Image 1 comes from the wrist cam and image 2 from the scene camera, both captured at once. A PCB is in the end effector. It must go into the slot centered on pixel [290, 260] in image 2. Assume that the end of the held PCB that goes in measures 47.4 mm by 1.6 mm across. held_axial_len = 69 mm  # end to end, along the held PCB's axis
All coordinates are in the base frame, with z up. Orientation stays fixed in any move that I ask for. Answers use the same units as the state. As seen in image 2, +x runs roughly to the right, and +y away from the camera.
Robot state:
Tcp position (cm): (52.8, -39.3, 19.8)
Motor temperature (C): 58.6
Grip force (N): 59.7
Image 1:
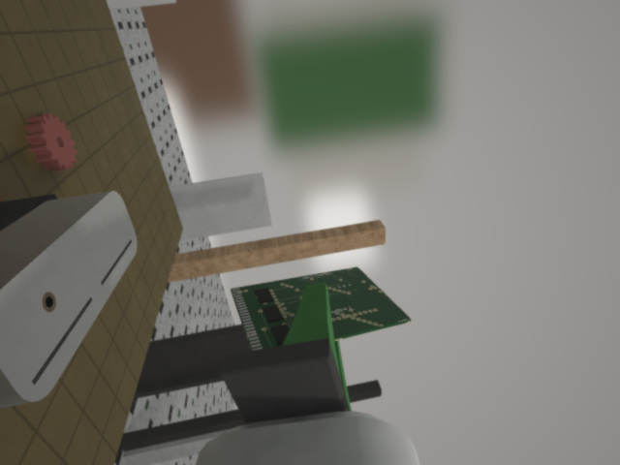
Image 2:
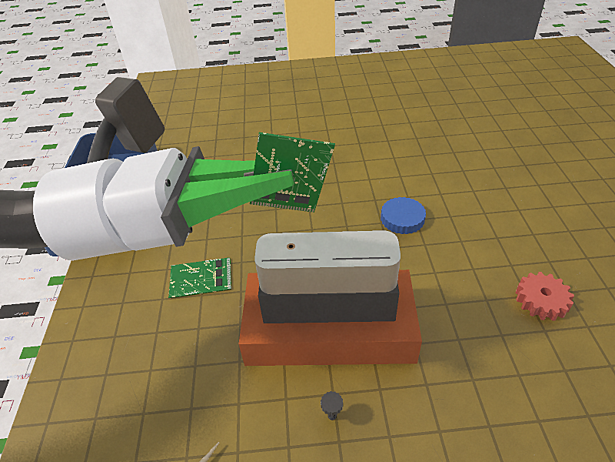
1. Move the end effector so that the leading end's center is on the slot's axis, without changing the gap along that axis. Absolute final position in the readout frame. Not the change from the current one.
(52.9, -38.5, 19.8)

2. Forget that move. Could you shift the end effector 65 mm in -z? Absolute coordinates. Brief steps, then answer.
Now at (52.8, -39.3, 19.8)
Move by (0.0, 0.0, -6.5)
x: 52.8 + 0.0 = 52.8
y: -39.3 + 0.0 = -39.3
z: 19.8 - 6.5 = 13.3
=> (52.8, -39.3, 13.3)
